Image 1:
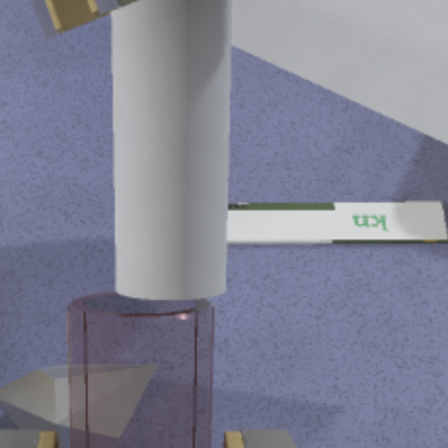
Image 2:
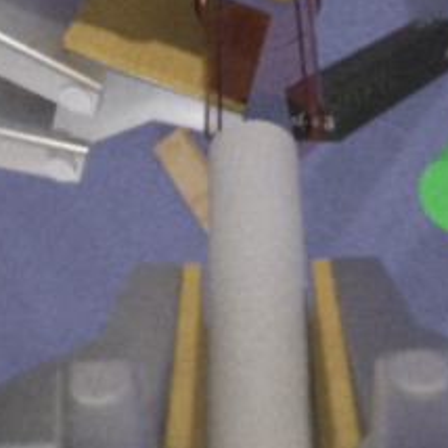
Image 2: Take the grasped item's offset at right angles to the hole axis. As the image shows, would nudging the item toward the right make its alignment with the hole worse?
No

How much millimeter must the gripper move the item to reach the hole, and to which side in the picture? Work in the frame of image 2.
1.6 mm to the right

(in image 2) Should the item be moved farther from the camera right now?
No

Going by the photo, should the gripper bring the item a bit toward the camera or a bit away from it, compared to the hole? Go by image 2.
A bit toward the camera, 2.7 mm.
